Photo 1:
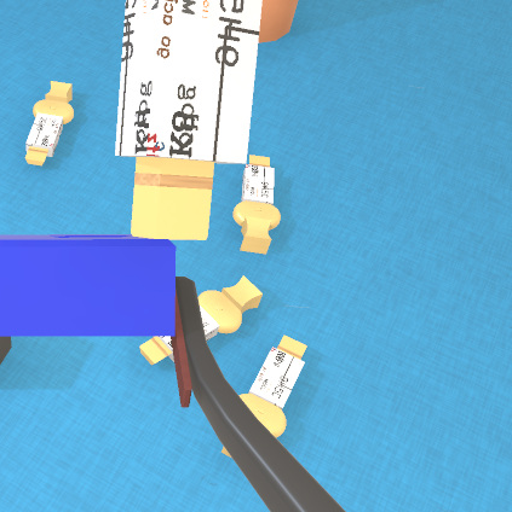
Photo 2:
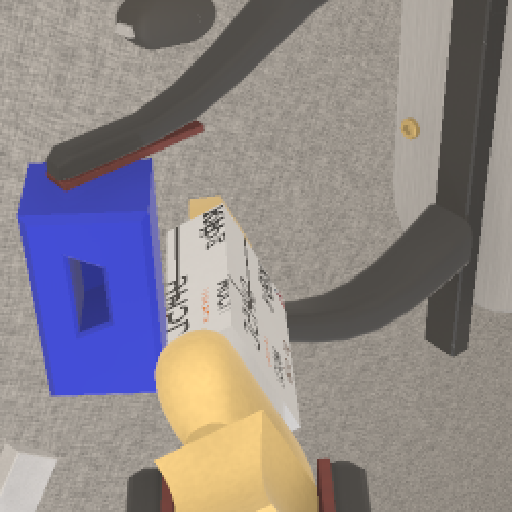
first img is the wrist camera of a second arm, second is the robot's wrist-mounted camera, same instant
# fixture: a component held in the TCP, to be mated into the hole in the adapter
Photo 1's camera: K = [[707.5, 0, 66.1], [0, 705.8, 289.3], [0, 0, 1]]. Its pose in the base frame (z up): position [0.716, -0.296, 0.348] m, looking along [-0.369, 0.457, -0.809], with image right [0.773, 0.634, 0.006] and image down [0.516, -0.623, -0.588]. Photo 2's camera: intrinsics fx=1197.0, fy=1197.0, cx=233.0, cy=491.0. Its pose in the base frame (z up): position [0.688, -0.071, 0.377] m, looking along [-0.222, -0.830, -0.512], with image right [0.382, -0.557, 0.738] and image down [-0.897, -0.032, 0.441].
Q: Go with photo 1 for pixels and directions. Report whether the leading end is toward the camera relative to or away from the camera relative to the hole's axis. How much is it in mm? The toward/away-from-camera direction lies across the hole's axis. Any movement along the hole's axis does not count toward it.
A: toward, 22.0 mm
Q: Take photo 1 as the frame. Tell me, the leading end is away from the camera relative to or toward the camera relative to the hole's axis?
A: toward
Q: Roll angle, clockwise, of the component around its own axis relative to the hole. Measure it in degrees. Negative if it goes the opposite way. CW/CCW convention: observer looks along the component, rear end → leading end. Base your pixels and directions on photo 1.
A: -27
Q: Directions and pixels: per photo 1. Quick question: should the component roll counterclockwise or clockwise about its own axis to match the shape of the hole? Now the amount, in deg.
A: clockwise, 27 deg
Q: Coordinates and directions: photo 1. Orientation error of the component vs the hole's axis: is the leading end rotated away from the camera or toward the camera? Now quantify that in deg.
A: away, 1 deg
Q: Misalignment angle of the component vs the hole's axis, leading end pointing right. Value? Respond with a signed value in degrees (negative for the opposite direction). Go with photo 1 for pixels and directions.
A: -4
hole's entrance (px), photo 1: (89, 236)
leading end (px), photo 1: (173, 238)
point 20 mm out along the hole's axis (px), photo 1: (89, 132)
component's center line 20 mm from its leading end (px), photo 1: (184, 112)
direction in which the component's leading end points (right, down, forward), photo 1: [-0.06, 0.99, 0.15]
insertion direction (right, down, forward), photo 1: [0.01, 0.99, 0.13]
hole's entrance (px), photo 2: (89, 297)
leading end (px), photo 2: (223, 225)
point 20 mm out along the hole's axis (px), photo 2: (81, 373)
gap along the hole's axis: 0.8 mm
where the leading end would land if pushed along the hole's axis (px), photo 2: (223, 222)
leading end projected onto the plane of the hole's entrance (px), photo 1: (173, 243)
